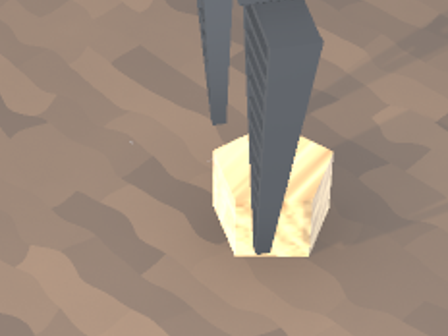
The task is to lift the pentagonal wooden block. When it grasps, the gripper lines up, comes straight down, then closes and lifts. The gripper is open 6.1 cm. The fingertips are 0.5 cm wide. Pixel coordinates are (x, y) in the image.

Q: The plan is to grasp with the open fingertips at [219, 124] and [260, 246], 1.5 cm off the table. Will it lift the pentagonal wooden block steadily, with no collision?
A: Yes
